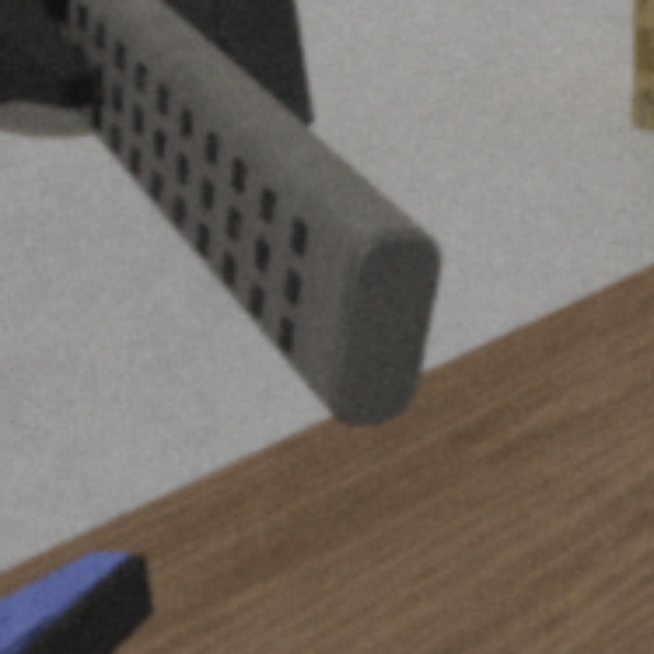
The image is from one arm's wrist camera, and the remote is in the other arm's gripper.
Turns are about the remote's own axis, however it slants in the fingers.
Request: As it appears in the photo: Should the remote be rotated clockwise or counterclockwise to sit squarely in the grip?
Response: Counterclockwise
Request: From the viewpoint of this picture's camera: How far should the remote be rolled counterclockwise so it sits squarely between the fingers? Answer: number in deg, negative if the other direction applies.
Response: 16
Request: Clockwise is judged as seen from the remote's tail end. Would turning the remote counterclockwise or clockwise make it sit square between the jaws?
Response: Clockwise
